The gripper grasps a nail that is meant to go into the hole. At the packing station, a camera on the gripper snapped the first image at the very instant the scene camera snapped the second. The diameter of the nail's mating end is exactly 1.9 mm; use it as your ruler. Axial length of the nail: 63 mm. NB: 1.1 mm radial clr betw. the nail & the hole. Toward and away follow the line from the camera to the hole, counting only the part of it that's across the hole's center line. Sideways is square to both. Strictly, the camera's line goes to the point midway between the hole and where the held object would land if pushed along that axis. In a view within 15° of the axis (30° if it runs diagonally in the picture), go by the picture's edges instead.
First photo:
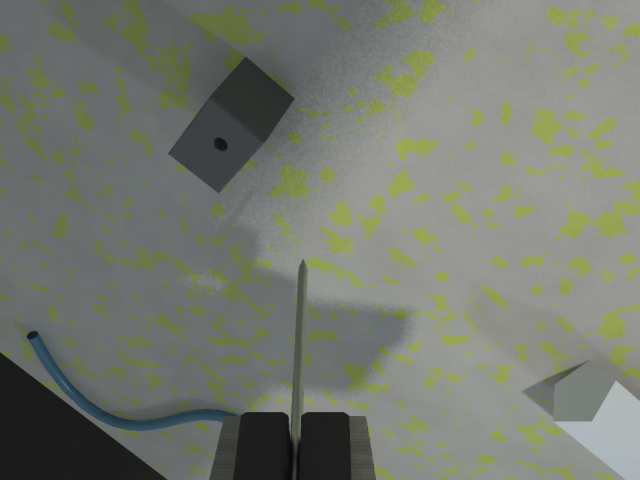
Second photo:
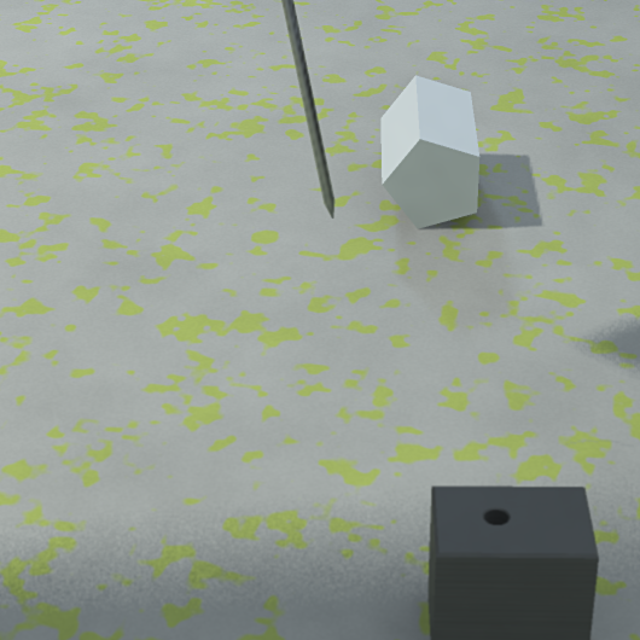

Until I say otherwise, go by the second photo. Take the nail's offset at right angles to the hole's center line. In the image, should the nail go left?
No
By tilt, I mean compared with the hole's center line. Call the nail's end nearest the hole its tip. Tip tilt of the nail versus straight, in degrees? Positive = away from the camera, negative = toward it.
-12°
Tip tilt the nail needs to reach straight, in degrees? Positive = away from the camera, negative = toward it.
+12°
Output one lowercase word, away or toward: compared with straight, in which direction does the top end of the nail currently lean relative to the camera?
away
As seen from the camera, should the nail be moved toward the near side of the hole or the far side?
near
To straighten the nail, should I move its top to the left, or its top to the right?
Top to the right
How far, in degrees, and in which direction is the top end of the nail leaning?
12° to the left
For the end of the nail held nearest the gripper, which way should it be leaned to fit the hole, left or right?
right
